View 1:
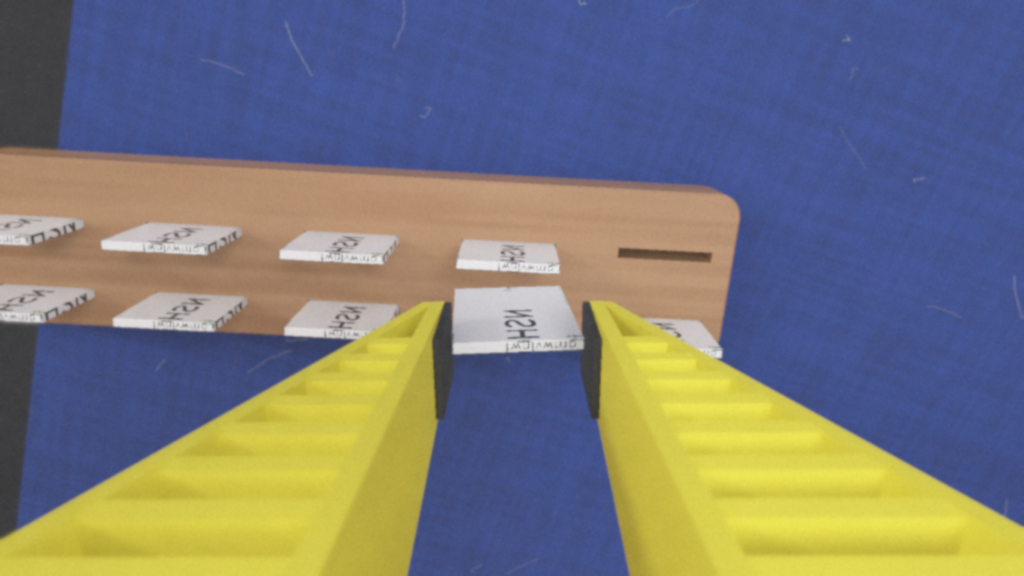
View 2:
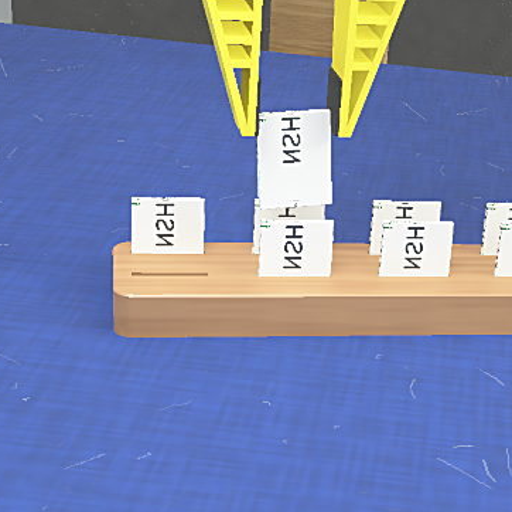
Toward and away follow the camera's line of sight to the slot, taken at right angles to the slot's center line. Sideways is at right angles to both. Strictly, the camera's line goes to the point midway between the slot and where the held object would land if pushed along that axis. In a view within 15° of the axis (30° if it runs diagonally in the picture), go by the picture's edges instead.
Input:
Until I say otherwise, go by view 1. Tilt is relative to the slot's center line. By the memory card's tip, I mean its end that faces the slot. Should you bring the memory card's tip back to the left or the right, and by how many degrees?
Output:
The right, 4°
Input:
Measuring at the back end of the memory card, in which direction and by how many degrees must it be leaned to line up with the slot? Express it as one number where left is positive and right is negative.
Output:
+4°
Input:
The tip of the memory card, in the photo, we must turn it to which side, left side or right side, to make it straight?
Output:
right
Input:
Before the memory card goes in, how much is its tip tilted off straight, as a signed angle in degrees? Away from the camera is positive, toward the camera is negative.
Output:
-2°
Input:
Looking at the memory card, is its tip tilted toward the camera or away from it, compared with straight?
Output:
toward
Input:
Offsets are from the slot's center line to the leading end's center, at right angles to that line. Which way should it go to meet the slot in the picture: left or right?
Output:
Right
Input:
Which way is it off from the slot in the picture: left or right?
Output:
Left
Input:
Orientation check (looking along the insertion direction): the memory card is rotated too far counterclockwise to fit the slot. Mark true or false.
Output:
True
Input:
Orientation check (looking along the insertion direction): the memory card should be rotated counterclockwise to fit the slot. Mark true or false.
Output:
False
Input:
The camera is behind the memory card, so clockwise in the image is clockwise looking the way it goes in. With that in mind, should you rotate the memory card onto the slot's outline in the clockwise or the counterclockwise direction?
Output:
Rotate it in the clockwise direction.
